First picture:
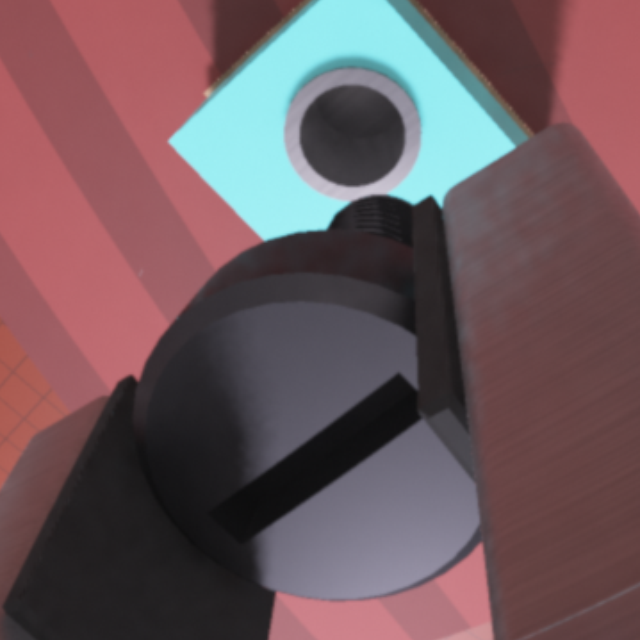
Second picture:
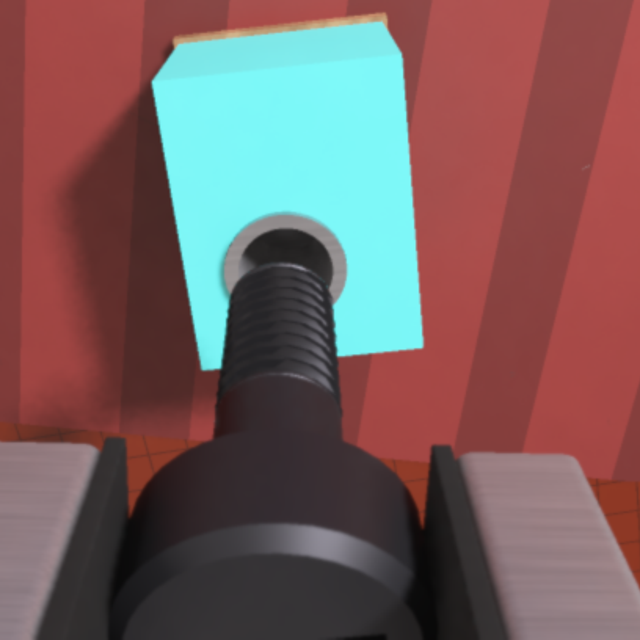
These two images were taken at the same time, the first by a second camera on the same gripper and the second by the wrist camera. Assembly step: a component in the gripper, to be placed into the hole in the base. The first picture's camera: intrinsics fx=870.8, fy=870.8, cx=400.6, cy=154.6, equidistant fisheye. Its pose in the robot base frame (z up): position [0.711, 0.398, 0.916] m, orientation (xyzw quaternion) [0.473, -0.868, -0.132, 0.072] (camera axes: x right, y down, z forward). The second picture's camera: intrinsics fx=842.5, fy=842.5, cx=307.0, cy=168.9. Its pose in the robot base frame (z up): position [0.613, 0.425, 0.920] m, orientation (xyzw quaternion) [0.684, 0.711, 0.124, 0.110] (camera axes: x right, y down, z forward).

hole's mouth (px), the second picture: (285, 271)

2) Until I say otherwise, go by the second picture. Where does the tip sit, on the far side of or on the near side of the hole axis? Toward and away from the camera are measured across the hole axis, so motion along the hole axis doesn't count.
near side

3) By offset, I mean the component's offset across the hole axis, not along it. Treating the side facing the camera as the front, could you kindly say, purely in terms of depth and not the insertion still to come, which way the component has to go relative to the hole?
Toward the back
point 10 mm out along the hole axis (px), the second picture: (285, 297)
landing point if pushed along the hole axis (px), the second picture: (283, 227)
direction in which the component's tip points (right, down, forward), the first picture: [0.07, -0.20, 0.98]
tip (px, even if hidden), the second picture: (280, 304)
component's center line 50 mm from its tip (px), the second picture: (274, 610)

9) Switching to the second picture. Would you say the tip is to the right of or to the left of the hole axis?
left

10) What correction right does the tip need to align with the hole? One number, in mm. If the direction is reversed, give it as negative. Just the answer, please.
+0.7
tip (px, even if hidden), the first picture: (382, 248)

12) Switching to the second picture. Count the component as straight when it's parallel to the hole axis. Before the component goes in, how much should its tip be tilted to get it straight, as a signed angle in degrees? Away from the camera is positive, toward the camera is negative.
+7°

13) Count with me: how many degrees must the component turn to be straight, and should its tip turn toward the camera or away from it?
7 degrees, away from the camera.
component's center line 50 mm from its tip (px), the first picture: (324, 435)
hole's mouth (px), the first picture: (352, 136)
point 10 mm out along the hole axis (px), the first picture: (348, 154)
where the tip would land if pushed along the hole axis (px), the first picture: (385, 177)

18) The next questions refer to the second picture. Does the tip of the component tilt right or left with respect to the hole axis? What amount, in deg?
0 degrees

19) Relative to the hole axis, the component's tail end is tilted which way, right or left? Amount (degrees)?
0 degrees

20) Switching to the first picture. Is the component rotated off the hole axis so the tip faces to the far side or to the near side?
far side

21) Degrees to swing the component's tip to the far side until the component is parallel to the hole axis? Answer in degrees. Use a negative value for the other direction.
-5
